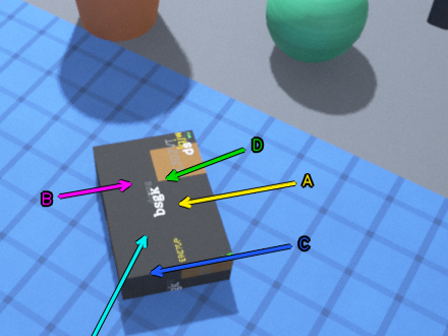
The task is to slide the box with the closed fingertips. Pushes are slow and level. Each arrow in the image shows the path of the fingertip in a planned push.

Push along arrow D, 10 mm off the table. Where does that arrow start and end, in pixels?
From (243, 149) to (168, 178)

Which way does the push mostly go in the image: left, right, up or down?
left

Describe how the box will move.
It slides, and turns counterclockwise by about 30° (seen from above).
